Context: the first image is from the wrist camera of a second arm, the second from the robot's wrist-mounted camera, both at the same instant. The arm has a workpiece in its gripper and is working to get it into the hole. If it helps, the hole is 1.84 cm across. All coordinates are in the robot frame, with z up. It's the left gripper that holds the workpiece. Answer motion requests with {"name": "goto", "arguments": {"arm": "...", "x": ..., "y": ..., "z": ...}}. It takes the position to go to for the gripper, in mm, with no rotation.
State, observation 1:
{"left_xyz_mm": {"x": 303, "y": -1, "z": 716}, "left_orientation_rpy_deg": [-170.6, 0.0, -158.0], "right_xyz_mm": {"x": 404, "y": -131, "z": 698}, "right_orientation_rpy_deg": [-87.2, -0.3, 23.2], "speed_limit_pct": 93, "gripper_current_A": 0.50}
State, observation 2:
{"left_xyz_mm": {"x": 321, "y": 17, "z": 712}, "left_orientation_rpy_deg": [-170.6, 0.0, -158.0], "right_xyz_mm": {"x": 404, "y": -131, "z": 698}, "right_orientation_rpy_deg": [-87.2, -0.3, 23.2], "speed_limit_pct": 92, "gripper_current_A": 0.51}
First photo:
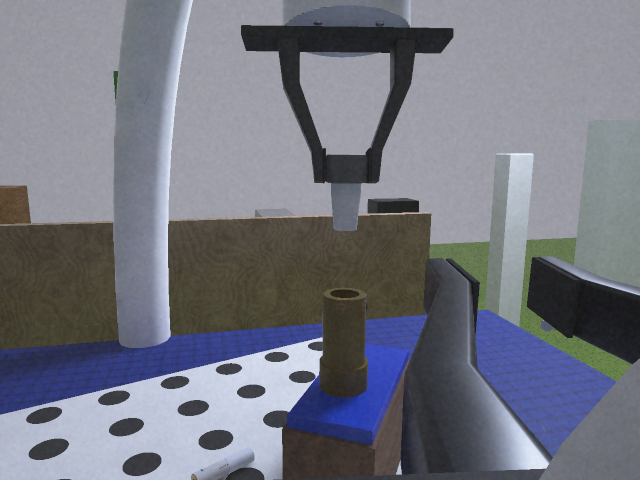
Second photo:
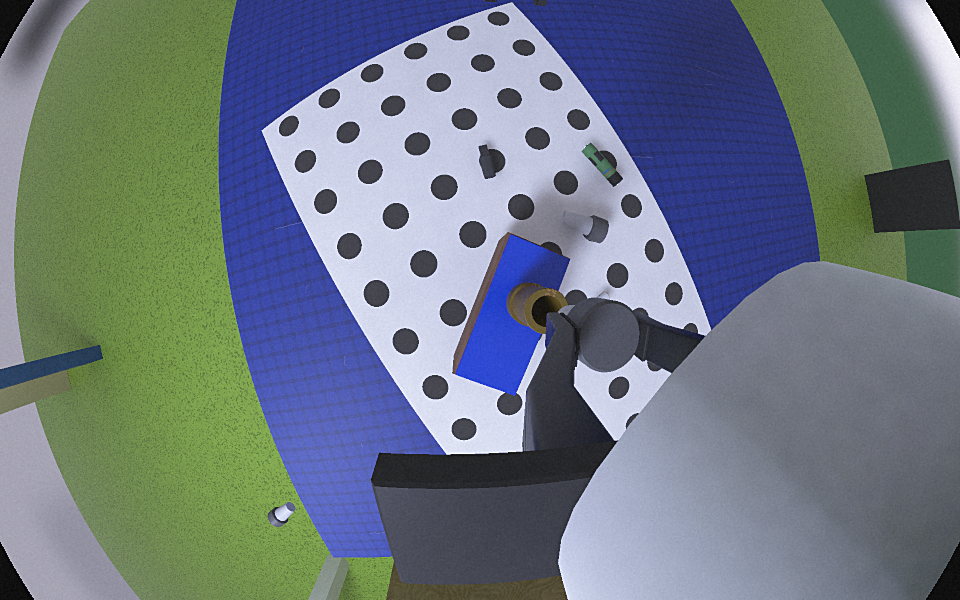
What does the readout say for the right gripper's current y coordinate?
-131 mm

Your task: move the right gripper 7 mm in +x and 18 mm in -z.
{"name": "goto", "arguments": {"arm": "right", "x": 411, "y": -131, "z": 680}}
